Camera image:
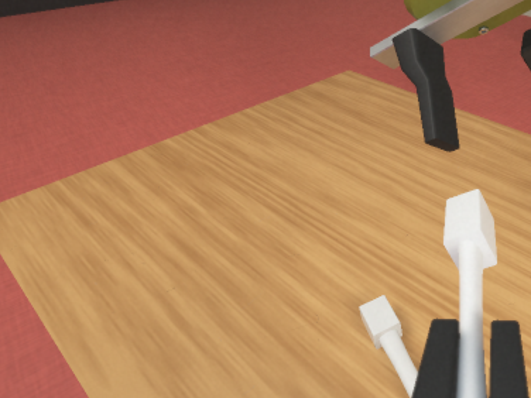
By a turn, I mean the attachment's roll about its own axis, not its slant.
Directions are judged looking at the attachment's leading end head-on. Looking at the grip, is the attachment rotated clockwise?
yes

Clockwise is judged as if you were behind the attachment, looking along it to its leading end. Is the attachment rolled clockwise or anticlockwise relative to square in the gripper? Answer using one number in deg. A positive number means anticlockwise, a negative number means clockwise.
21

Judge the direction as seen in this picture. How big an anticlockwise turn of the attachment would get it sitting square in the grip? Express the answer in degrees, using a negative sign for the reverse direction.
-21

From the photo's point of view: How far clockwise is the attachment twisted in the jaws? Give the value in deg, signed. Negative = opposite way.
-21
